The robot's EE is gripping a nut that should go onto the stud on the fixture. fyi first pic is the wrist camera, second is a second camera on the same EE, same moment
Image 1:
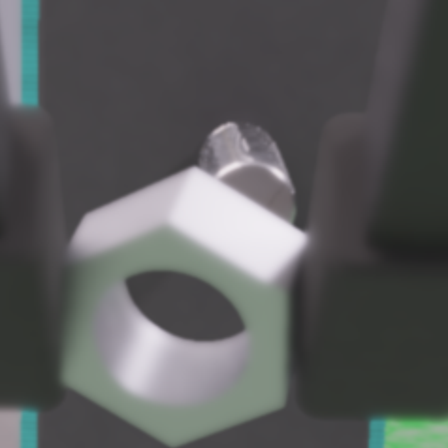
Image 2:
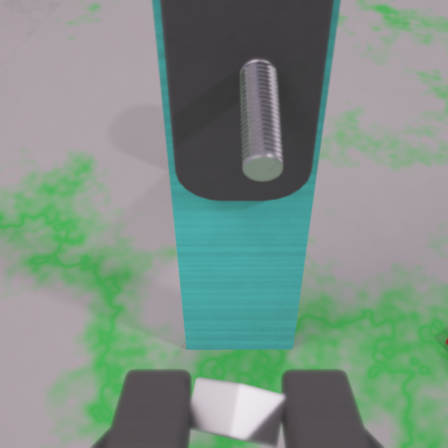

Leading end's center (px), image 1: (196, 278)
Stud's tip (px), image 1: (249, 207)
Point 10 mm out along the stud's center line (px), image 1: (254, 228)
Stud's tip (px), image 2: (263, 169)
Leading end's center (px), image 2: (241, 388)
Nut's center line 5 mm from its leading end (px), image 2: (234, 424)
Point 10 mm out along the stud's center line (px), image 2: (265, 211)
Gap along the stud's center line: 44.7 mm
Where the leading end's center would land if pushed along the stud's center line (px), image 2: (237, 158)
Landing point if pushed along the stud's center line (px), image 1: (192, 169)
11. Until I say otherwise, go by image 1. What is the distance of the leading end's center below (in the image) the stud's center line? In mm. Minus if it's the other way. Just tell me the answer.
-3.2
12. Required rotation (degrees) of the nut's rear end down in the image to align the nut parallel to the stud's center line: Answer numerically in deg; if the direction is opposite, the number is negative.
-18
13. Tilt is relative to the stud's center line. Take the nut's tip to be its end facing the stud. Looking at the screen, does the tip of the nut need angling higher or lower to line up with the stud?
Lower
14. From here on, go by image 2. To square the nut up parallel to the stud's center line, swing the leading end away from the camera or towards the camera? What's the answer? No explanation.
Away
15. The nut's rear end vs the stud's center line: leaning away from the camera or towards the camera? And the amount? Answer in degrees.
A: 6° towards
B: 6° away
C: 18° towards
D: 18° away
D
